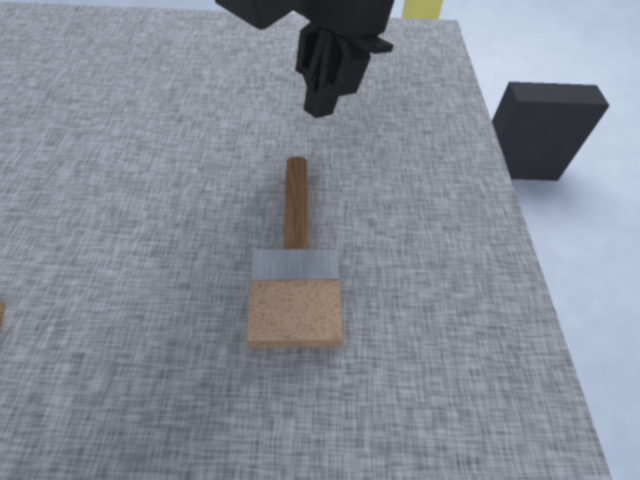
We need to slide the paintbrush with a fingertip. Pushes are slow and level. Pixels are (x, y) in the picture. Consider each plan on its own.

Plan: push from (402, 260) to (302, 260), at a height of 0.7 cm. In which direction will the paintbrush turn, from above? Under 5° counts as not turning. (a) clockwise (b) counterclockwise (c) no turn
c

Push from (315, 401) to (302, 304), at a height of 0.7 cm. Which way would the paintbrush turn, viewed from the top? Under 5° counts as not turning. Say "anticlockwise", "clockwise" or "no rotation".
no rotation

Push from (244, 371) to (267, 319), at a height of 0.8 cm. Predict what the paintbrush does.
It slides along with almost no turn.
